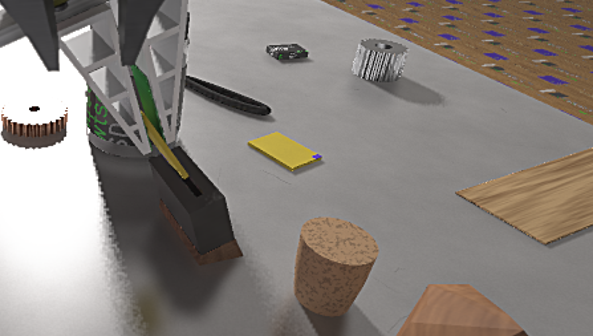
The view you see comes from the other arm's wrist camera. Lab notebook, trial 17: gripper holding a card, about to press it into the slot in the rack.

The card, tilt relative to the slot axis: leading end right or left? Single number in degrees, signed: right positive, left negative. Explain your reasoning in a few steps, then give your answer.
Leading end at (176, 166)
20 mm back along its center line: (149, 130)
If it were straight, that would be at (165, 128)
The difference has a component of 15.5 px left
At about 2.59 px/mm, that's 15.5 / 2.59 = 6.0 mm
Its back end leans asin(6.0 / 20) = 17° that way, so its leading end points right
So: 17

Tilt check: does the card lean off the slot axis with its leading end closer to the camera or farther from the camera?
closer

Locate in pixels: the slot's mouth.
(185, 177)

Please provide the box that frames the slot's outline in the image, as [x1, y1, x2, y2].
[169, 160, 202, 196]

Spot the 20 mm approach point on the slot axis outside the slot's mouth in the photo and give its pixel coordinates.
(175, 141)

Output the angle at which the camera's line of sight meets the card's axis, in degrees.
61 deg

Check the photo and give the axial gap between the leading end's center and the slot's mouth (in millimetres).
9.4 mm

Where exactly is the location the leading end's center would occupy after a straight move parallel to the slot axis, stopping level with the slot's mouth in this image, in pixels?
(181, 183)

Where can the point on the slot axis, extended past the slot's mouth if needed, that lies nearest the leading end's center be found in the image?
(180, 161)
